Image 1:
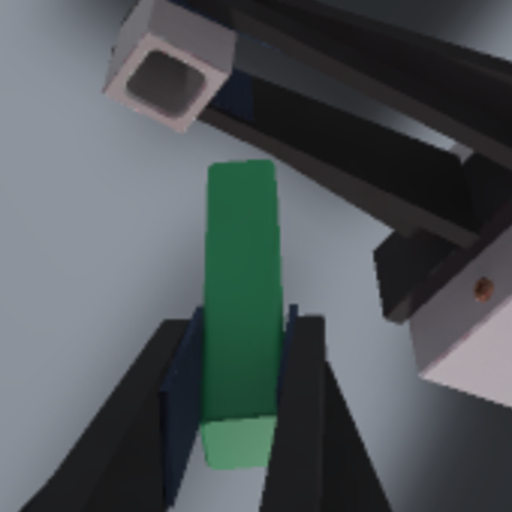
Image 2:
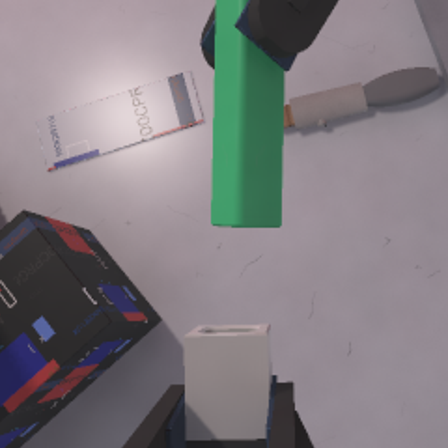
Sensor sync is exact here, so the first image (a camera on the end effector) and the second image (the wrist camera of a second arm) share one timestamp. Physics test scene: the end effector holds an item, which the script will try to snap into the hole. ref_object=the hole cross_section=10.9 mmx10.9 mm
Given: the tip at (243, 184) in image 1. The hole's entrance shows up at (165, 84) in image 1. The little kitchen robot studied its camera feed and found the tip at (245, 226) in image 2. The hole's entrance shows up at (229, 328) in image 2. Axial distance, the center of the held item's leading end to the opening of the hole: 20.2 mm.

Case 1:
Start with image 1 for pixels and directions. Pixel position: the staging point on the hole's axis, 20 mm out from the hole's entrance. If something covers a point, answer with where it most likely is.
(147, 163)
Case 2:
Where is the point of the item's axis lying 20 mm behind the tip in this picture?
(244, 281)
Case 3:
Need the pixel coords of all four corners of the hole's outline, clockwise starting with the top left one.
(152, 47), (209, 78), (177, 119), (121, 90)
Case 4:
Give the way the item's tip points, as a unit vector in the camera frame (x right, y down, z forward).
[-0.07, -0.56, 0.83]
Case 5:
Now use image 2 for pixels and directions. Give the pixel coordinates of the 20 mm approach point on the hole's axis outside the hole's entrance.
(227, 231)
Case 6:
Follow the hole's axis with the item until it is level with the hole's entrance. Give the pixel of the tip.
(248, 337)
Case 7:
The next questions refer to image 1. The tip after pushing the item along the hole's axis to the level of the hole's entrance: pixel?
(252, 103)
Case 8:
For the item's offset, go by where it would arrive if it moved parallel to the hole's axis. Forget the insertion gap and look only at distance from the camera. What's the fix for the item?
Move it toward the camera.
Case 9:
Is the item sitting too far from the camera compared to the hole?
Yes
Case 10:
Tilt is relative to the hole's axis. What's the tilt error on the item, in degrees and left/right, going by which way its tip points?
5° left
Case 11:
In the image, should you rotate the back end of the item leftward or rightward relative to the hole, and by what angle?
Leftward, 5°
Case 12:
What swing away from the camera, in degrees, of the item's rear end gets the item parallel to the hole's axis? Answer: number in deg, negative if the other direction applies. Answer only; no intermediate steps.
1
